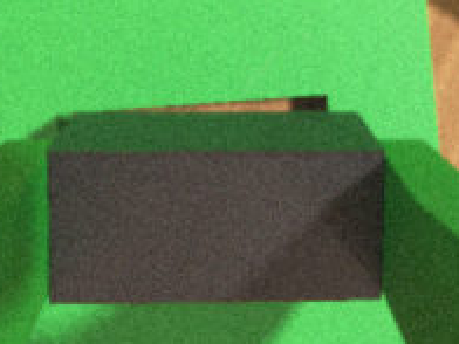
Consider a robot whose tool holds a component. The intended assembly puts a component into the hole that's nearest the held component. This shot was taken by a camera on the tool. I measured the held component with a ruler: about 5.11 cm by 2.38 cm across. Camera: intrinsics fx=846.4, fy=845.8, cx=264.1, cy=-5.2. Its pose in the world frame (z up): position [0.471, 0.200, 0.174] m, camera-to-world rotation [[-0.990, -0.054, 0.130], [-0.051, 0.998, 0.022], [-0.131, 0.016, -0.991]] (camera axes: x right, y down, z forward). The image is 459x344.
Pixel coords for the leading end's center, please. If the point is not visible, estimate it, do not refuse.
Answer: (217,174)

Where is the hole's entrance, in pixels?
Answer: (195,172)

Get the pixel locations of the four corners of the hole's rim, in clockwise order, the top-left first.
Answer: (56,114), (327,94), (340,233), (68,247)

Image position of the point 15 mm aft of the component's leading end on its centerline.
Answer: (217,201)

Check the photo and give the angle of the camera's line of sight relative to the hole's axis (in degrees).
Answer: 18

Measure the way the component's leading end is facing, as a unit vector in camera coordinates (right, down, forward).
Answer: [-0.05, -0.10, 0.99]

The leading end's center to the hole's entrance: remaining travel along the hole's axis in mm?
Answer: 7.6 mm

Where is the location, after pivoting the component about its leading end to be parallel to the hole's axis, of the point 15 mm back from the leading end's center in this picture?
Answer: (201,194)

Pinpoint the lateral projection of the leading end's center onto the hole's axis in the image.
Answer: (186,181)

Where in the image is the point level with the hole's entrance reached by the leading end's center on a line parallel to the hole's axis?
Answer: (225,165)

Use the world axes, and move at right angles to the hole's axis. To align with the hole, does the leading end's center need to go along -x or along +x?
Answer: +x

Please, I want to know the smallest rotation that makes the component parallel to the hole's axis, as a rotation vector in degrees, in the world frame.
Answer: [4, 11, 0]

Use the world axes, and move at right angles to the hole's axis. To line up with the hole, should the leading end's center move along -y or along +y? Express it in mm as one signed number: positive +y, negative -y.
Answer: +1.9

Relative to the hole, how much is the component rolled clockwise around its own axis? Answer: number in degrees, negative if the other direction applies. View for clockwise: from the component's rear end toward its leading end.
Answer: +6

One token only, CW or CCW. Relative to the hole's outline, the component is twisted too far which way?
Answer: CW

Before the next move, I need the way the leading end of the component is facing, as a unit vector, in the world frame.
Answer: [0.19, -0.07, -0.98]

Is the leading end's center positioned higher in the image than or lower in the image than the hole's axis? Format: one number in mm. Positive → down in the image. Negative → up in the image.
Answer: -1.6

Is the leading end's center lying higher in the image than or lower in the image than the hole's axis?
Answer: higher

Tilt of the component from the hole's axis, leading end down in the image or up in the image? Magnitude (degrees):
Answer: 5° up

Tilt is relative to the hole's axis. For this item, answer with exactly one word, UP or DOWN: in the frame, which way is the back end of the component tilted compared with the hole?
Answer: DOWN

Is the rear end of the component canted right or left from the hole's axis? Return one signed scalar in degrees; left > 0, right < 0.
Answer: -11

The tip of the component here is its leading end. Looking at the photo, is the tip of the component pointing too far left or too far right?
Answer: It's pointing too far left.
